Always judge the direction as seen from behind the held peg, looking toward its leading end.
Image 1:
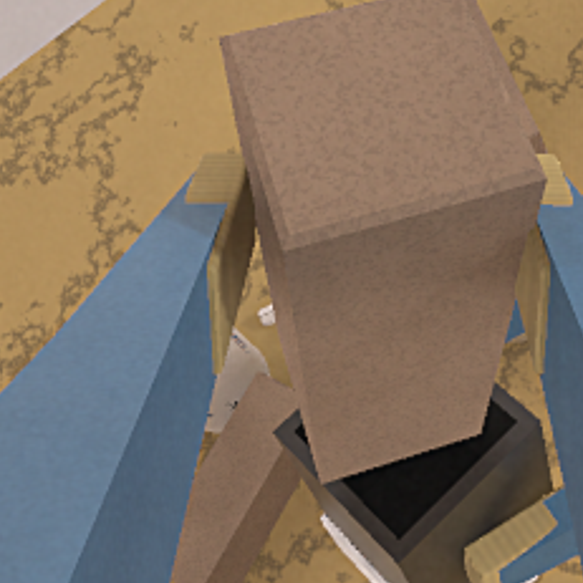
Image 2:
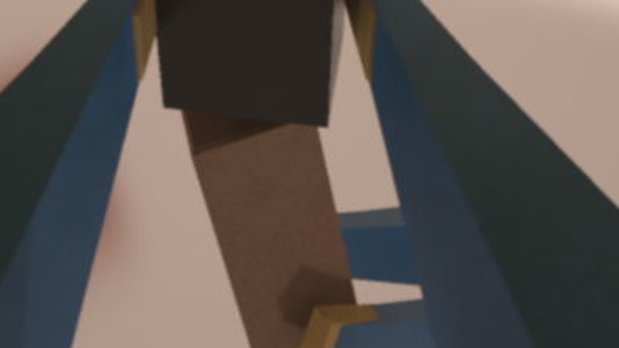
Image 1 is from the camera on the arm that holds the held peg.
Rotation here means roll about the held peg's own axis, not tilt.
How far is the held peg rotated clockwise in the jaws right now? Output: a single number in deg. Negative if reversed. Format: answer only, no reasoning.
-17.6
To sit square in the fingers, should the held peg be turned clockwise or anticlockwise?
Clockwise
